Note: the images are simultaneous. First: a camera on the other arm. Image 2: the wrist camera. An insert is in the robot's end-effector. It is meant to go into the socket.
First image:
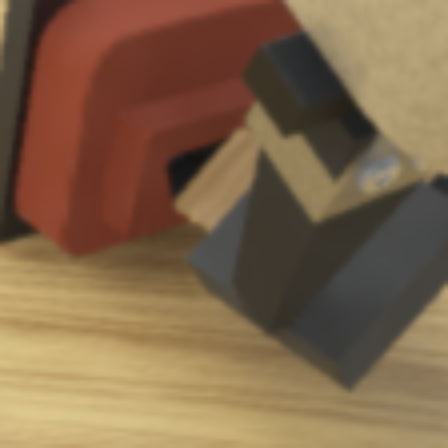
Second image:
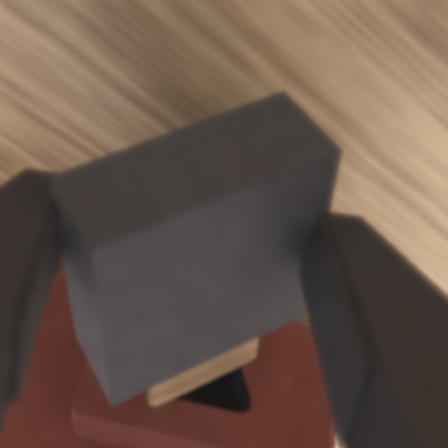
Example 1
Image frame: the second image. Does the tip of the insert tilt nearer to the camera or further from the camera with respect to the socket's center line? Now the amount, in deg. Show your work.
Tip at (193, 363)
30 mm back along its center line: (195, 223)
If it were straight, that would be at (215, 228)
The difference has a component of 2.0 px further from the camera
At about 6.94 px/mm, that's 2.0 / 6.94 = 0.3 mm
Its tail end leans asin(0.3 / 30) = 1° that way, so its tip points nearer to the camera
Answer: Nearer, 1 degree

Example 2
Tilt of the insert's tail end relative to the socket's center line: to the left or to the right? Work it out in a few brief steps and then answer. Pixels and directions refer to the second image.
Tip at (193, 363)
30 mm back along its center line: (195, 223)
If it were straight, that would be at (215, 228)
The difference has a component of 20.1 px to the left
At about 8.99 px/mm, that's 20.1 / 8.99 = 2.2 mm
Its tail end leans asin(2.2 / 30) = 4° that way, so its tip points to the right
Answer: Left

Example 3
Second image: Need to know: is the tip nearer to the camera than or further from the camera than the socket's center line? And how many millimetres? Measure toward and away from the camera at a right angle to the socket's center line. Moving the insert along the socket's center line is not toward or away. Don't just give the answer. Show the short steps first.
The second image: tip at (193, 363), socket at (189, 371)
The first image: tip at (212, 175), socket at (206, 167)
Let g be the gap along the axis, d the offset away from the second image's camera, and s the offset to the right in the second image
s ≈ 0.4 mm
In the second image it looks 1.2 mm out along the axis: 0.49 g + 0.87 d = 1.2
In the first image it looks 1.4 mm out along the axis: 0.82 g + 0.36 d - 0.44 s = 1.4
Solving: g = 1.7 mm, d = 0.4 mm
Answer: Further, 0.4 mm

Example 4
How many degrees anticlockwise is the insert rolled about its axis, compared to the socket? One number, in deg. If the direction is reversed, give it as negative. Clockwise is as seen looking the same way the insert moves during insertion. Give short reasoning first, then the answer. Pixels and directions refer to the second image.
Across its tip, its midline runs from (143, 386) to (240, 341)
Matched to the socket, that would run from (139, 353) to (248, 373)
So it's rolled about 39° anticlockwise
Answer: 39
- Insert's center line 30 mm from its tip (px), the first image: (359, 271)
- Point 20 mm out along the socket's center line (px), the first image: (295, 231)
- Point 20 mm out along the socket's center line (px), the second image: (201, 290)
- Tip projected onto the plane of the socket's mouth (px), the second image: (192, 369)
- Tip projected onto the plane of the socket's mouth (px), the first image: (204, 170)
